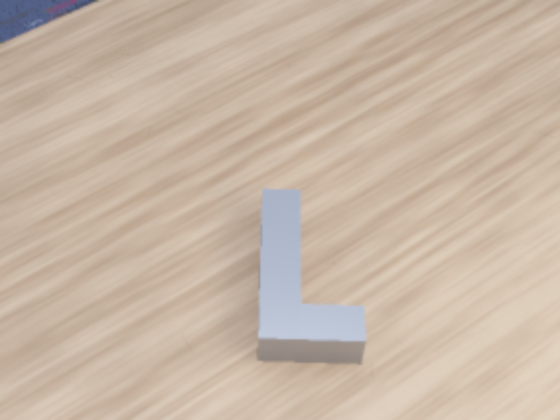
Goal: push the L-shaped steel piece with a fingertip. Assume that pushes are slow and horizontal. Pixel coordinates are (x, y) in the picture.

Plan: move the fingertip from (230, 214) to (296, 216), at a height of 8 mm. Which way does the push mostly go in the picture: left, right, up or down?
right

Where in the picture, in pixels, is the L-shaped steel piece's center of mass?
(292, 287)

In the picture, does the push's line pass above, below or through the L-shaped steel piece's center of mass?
Above it

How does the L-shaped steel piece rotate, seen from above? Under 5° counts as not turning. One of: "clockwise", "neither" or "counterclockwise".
clockwise
